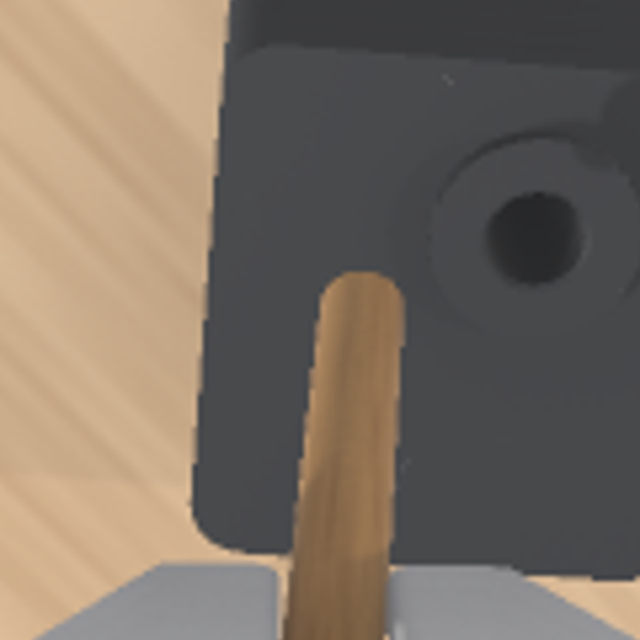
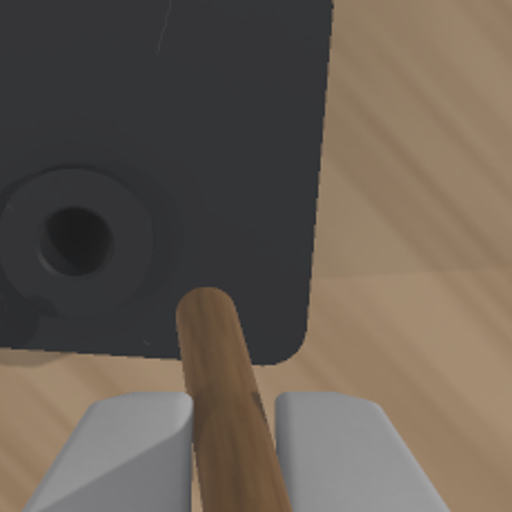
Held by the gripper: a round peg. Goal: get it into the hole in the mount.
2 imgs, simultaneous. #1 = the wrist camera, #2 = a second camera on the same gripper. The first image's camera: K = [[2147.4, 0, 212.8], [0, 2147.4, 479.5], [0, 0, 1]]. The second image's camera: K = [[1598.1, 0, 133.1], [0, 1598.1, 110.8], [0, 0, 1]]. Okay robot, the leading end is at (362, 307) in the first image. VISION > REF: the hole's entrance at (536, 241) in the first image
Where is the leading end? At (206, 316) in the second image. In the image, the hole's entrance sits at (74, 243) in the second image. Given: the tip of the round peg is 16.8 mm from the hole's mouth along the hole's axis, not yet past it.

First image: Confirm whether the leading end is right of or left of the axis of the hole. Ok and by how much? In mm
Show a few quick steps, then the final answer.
Leading end at (362, 307), hole at (536, 241)
Gap along the axis ≈ 16.8 mm
Pushed straight in, it lands at (355, 220)
Its miss has a component of 175.0 px left
Scale that way ≈ 12.65 px/mm
Offset = 175.0 / 12.65 = 13.8 mm
So: left, 13.8 mm
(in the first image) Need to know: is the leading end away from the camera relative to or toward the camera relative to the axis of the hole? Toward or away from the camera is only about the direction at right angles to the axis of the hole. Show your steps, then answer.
The first image: leading end at (362, 307), hole at (536, 241)
The second image: leading end at (206, 316), hole at (74, 243)
Let g be the gap along the axis, d the offset away from the first image's camera, and s the offset to the right in the first image
s ≈ -13.8 mm
In the first image it looks 1.2 mm out along the axis: 0.39 g + 0.91 d + 0.09 s = 1.2
In the second image it looks 3.6 mm out along the axis: 0.35 g - 0.83 d + 0.44 s = 3.6
Solving: g = 16.9 mm, d = -4.5 mm
So: toward
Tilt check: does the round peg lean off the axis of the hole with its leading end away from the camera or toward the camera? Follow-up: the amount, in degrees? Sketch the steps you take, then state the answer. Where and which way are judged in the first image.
If it were straight, the round peg would be seen about 24° from end-on
It's seen about 30° from end-on
Its rear end leans 30 - 24 = 6° away from the camera, so its leading end points toward the camera
So: toward, 6°
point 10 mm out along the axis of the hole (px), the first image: (550, 291)
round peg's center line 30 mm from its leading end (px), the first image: (340, 554)
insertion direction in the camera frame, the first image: [0.03, -0.48, 0.88]
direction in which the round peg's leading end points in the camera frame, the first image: [0.10, -0.57, 0.81]
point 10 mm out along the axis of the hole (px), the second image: (65, 276)
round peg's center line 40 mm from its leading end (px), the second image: (237, 465)
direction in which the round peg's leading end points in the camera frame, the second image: [-0.01, -0.15, 0.99]
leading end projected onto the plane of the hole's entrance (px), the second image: (207, 257)
